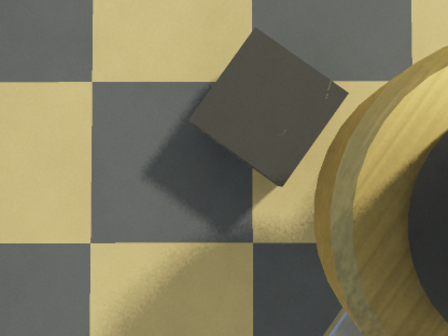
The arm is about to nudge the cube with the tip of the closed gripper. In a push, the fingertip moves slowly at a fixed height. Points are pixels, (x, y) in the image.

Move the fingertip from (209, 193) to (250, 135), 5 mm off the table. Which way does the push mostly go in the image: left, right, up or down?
up

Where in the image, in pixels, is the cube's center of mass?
(267, 112)

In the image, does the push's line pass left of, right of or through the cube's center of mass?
Through it

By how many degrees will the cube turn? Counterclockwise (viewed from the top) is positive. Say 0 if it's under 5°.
0
